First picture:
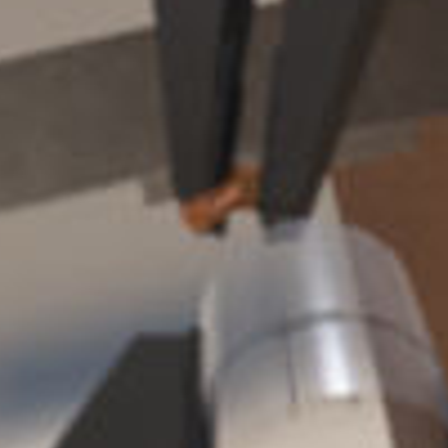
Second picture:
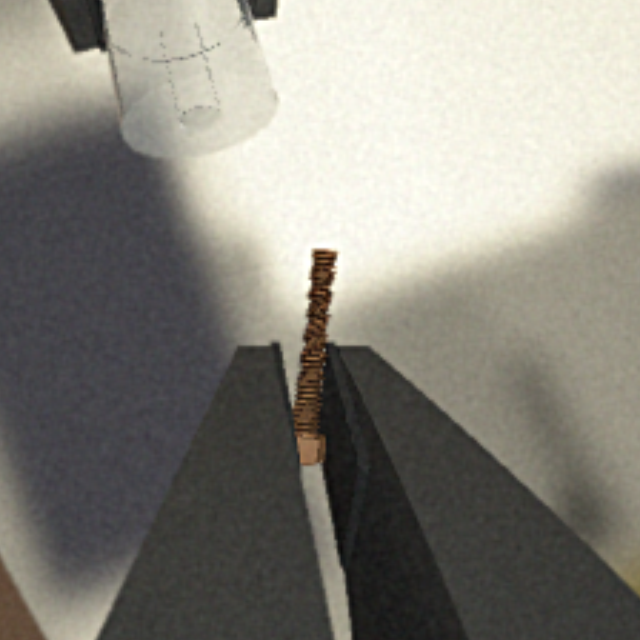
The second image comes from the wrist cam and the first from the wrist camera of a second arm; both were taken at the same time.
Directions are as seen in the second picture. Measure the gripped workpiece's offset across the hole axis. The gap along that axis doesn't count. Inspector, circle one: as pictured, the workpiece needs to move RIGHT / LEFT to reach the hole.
Left
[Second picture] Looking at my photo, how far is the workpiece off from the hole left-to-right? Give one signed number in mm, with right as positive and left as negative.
+9.0 mm
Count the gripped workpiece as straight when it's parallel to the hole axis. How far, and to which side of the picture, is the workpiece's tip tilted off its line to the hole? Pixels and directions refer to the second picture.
20° to the right
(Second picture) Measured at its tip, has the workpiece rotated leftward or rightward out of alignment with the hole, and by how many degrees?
Rightward, 20°
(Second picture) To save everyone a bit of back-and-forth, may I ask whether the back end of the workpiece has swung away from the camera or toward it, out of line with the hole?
Away
